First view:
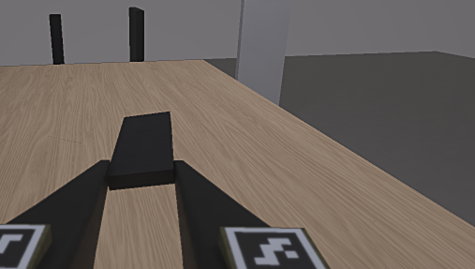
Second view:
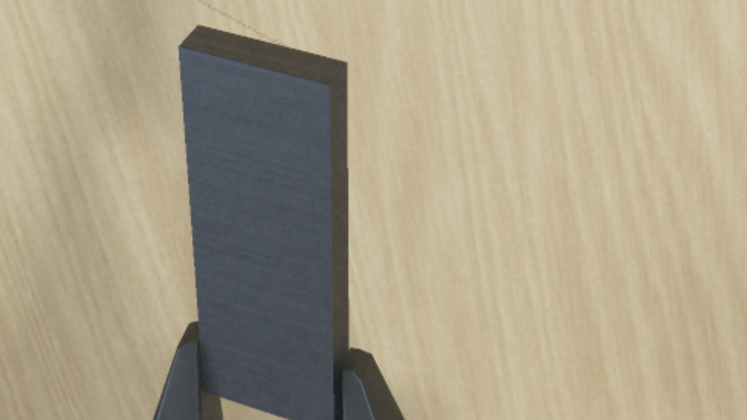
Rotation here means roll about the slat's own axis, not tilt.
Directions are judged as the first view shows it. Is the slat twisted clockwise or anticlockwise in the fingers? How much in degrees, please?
anticlockwise, 8°
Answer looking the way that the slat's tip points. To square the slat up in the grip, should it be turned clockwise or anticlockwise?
clockwise
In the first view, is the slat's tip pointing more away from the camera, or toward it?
away
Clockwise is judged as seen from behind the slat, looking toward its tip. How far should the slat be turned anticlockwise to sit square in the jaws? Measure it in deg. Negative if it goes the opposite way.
-8
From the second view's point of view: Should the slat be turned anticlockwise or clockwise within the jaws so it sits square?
anticlockwise
